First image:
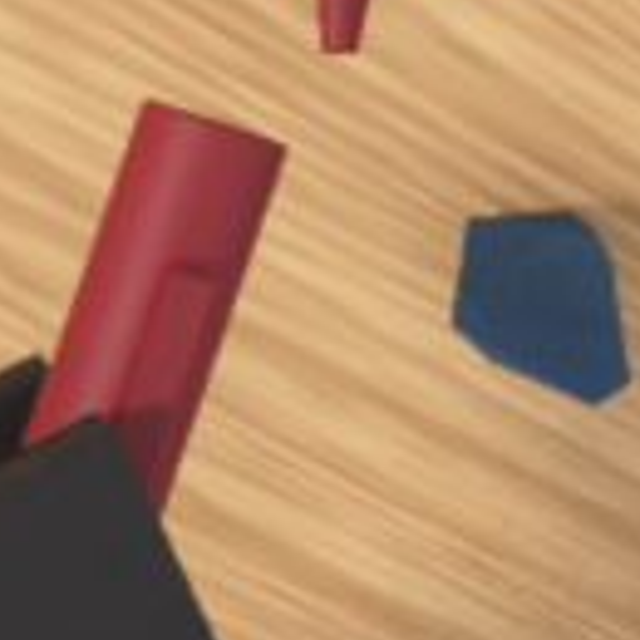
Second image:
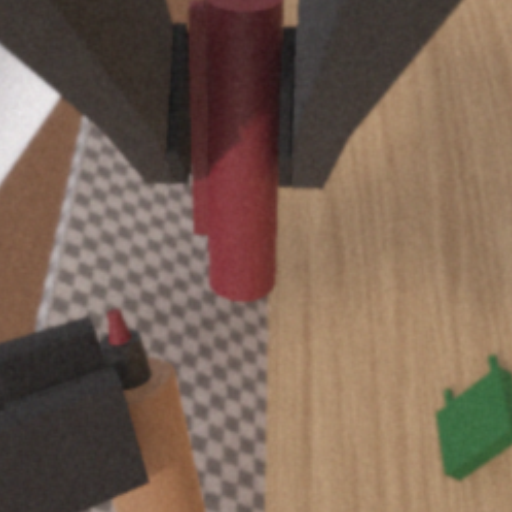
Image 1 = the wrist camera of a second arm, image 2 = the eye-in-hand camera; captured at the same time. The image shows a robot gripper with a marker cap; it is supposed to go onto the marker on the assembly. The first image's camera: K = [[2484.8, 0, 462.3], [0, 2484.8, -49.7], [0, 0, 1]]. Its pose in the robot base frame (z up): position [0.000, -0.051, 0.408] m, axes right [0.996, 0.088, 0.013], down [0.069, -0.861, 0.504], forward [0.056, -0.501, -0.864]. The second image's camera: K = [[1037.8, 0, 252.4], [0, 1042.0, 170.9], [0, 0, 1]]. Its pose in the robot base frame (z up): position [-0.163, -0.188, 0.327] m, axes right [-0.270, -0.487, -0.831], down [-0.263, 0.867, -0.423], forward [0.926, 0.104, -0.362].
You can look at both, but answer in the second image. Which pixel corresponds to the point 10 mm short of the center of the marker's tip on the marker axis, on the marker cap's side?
[101, 258]

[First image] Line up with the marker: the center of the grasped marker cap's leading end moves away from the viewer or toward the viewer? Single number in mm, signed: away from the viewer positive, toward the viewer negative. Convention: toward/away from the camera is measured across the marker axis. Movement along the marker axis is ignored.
-21.3

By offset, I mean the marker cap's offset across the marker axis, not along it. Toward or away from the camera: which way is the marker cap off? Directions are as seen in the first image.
Away from the camera

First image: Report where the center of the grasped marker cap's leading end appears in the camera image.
[217, 121]

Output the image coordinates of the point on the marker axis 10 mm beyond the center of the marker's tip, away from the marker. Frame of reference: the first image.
[328, 207]

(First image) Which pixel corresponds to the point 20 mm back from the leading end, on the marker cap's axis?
[125, 385]

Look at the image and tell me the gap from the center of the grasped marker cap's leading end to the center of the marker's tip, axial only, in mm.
2.7 mm

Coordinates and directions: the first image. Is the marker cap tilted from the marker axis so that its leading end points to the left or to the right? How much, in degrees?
Right, 15 degrees

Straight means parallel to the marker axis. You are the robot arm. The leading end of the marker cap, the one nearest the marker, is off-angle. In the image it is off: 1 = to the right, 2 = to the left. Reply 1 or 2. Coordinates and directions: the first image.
1

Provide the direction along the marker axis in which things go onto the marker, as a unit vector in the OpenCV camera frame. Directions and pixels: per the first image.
[0.06, -0.98, 0.18]

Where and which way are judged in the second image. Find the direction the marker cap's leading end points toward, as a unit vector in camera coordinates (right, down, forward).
[-0.01, 0.85, 0.52]

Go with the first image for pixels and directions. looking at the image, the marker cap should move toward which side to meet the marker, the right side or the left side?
the right side

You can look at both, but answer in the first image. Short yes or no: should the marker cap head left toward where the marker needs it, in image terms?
No

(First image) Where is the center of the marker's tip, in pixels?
[339, 52]

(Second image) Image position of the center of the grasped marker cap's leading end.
[242, 282]

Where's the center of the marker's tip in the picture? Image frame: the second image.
[113, 311]

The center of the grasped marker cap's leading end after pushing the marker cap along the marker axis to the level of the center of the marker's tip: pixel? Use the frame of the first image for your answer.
[219, 84]

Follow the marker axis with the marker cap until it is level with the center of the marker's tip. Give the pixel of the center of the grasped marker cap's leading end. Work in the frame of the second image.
[244, 296]

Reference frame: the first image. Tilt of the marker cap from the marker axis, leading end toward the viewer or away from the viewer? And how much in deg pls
Toward, 7 degrees

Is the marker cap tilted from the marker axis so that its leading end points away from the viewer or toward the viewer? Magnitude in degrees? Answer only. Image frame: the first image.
Toward, 7 degrees

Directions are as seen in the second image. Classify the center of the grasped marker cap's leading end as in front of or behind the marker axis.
In front

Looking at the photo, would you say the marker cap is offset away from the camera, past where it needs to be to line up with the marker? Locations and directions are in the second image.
No

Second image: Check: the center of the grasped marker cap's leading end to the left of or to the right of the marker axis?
Right

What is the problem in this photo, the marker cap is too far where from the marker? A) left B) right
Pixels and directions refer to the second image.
B
